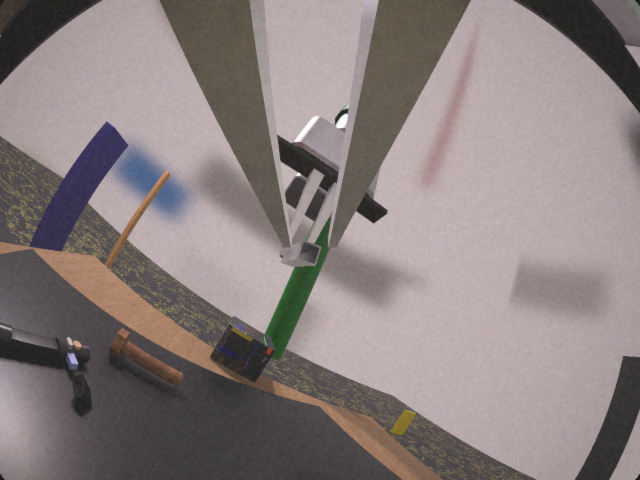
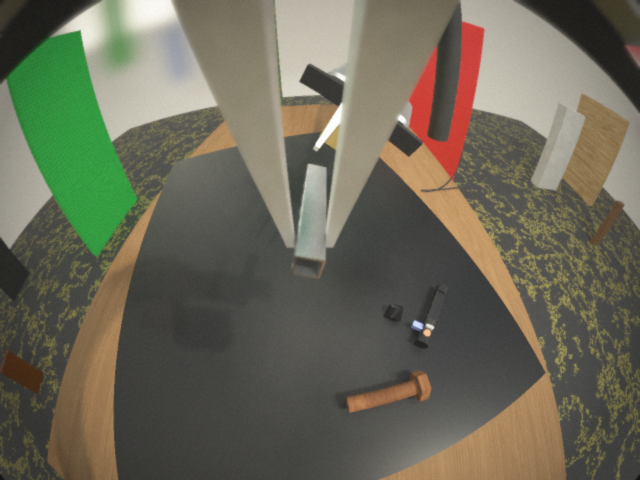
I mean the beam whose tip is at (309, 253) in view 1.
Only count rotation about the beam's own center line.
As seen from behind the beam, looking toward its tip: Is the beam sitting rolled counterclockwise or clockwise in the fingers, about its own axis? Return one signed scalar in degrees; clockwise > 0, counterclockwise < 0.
10.8
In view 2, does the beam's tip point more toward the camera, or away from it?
Away
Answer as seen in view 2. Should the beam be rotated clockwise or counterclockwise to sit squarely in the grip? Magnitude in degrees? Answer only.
10.8 degrees counterclockwise
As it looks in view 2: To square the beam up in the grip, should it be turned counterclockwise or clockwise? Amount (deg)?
10.8 degrees counterclockwise
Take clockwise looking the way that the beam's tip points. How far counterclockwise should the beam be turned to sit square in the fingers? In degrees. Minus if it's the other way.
10.8
